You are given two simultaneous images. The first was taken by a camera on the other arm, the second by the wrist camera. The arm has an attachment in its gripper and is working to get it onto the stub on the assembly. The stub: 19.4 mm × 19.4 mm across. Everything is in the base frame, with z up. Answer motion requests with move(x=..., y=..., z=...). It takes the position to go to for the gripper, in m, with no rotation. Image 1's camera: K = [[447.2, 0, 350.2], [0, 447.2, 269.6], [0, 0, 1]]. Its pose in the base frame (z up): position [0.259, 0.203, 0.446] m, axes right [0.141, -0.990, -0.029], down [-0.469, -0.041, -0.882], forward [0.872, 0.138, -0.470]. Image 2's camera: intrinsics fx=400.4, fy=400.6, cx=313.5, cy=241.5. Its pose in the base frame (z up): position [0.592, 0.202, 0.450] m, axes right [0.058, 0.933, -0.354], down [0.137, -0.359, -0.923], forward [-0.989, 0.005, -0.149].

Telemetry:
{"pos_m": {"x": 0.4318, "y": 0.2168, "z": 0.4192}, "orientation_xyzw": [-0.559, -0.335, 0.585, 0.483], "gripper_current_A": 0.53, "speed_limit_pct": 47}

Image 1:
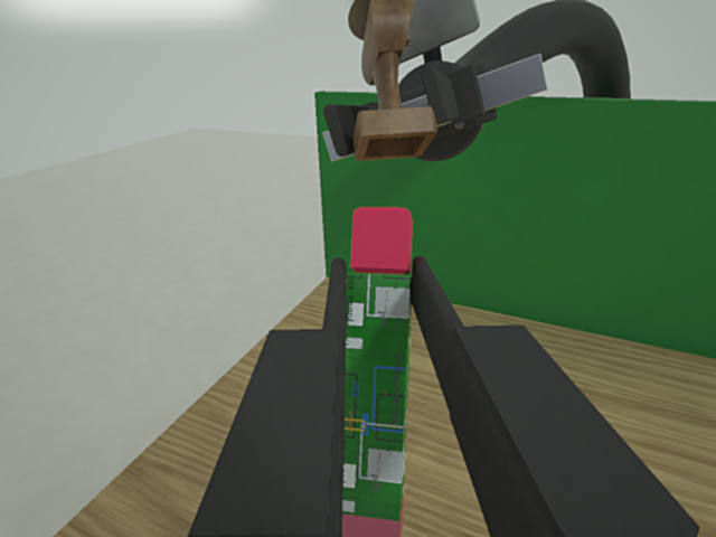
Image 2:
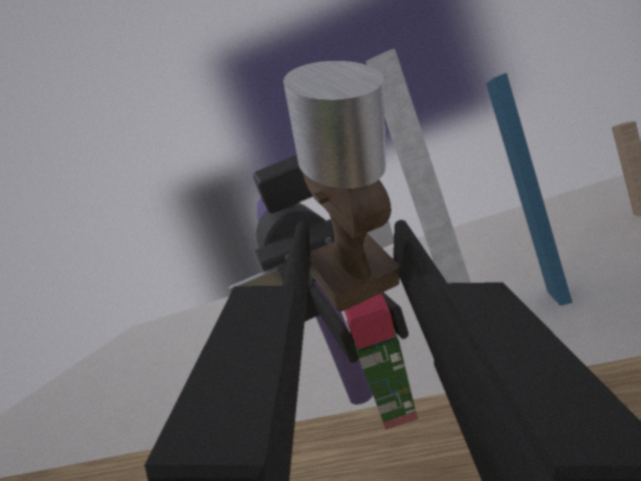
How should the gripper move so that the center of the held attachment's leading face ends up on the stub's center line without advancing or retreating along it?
move(x=0.4247, y=0.2185, z=0.4236)
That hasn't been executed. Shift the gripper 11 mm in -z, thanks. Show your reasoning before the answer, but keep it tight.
Now at {"x": 0.4318, "y": 0.2168, "z": 0.4192}
Move by {"x": 0.0000, "y": 0.0000, "z": -0.0110}
x: 0.4318 + 0.0000 = 0.4318
y: 0.2168 + 0.0000 = 0.2168
z: 0.4192 - 0.0110 = 0.4082
So: move(x=0.4318, y=0.2168, z=0.4082)
